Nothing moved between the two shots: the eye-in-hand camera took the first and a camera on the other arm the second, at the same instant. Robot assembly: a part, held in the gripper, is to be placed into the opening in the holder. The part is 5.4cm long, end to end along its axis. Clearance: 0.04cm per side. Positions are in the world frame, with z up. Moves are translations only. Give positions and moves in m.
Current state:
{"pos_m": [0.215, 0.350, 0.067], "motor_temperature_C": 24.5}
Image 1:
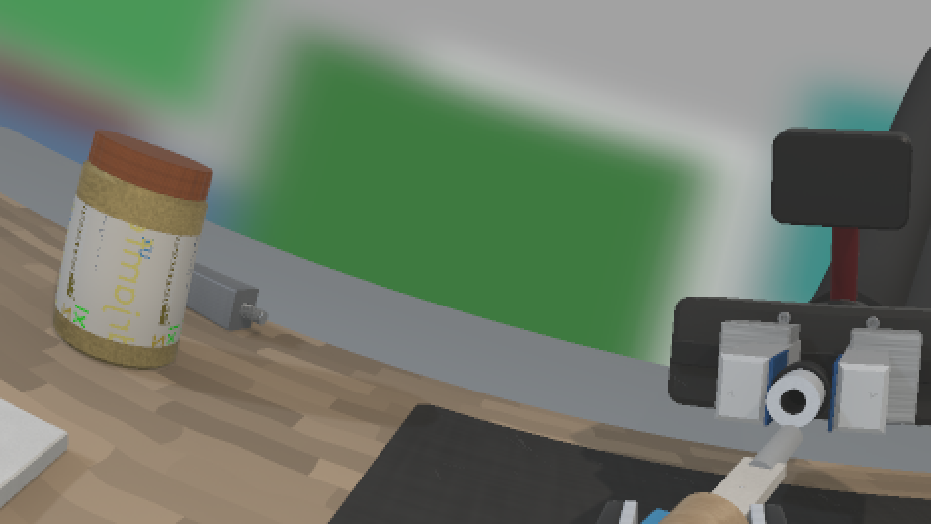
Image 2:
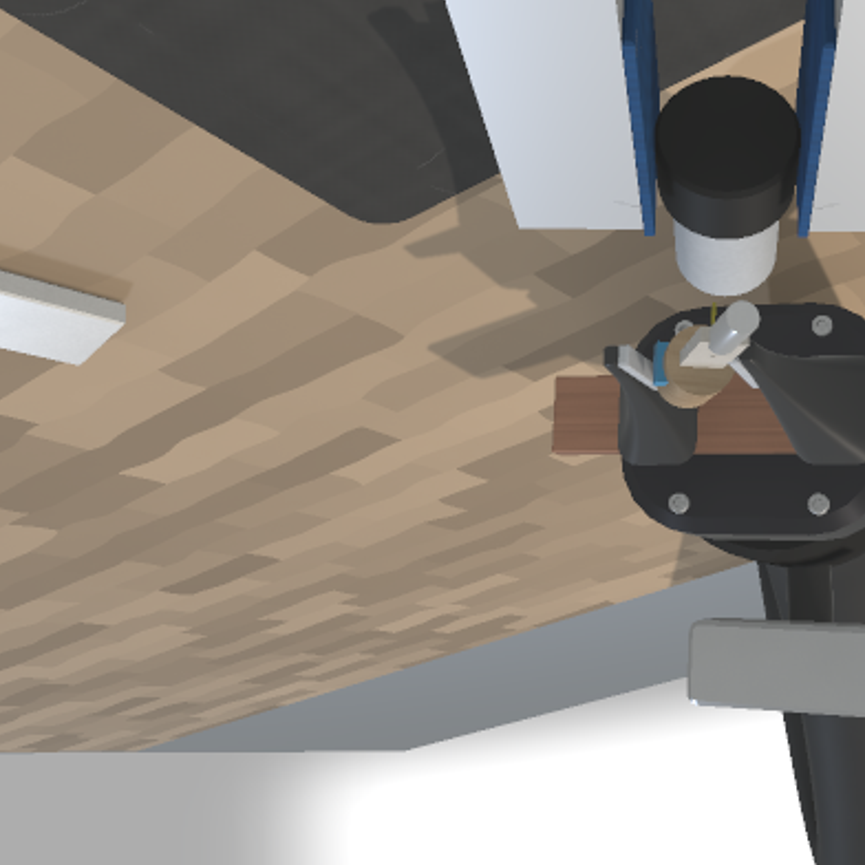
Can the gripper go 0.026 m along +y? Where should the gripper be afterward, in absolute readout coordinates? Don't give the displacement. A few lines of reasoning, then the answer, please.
Now at [0.215, 0.350, 0.067]
Move by [0.000, 0.026, 0.000]
x: 0.215 + 0.000 = 0.215
y: 0.350 + 0.026 = 0.376
z: 0.067 + 0.000 = 0.067
Answer: [0.215, 0.376, 0.067]
